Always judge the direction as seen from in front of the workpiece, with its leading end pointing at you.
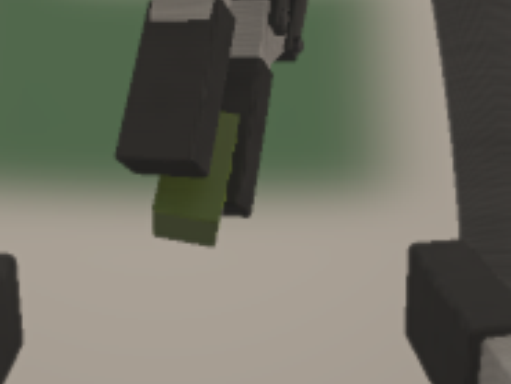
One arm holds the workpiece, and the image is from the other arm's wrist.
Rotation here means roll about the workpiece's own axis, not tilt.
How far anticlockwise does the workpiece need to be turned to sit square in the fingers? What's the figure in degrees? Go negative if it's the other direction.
22
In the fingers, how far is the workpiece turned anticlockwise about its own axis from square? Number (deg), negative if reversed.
-22
